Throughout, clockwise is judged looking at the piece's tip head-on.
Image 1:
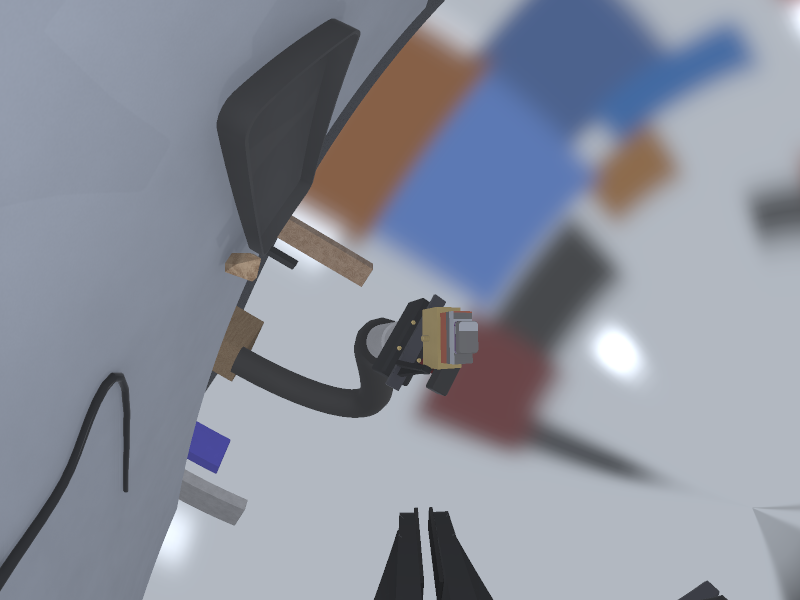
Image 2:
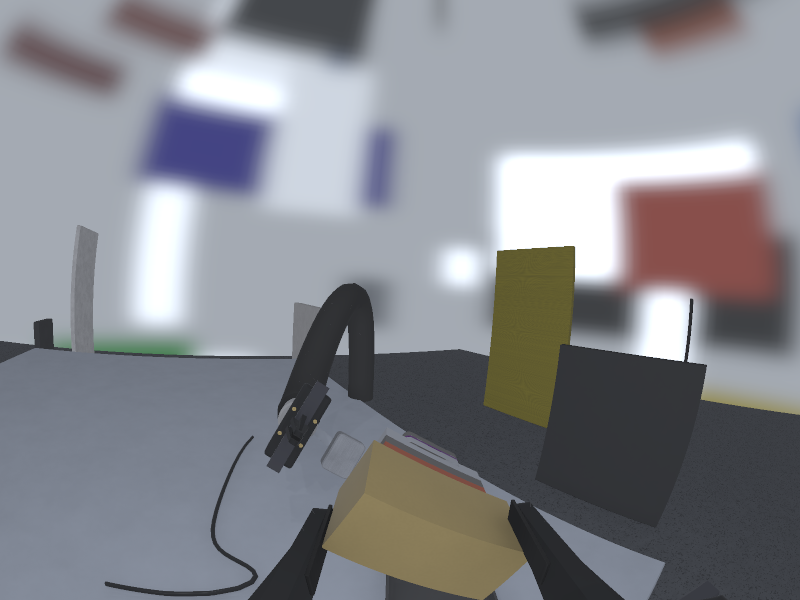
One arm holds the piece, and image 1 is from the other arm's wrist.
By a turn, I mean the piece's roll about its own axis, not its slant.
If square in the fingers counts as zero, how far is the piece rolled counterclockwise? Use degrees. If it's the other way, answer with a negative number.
+31
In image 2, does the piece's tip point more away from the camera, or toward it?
away
